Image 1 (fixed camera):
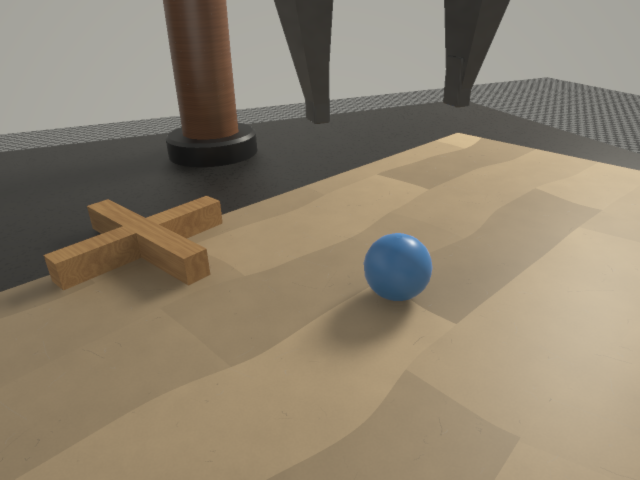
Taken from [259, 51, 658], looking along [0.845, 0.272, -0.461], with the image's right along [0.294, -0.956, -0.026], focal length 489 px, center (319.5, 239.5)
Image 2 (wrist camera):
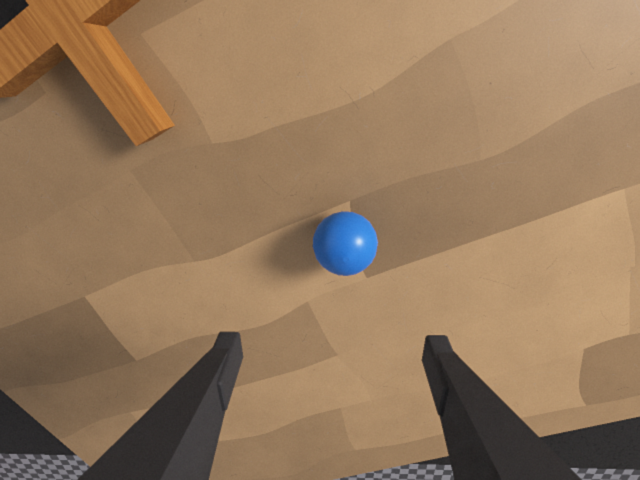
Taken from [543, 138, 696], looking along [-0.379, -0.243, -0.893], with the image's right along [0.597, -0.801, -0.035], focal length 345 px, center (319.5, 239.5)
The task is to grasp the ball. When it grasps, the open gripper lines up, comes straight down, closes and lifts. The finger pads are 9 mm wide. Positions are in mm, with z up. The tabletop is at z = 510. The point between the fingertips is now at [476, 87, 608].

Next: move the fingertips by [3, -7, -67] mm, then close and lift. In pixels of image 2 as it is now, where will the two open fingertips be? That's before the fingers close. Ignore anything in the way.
[288, 254] and [407, 255]

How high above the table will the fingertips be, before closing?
31 mm

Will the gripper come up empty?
Yes

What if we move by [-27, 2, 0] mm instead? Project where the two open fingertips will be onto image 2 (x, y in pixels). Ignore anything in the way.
[200, 386] and [366, 390]

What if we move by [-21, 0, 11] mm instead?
[202, 405] and [384, 409]
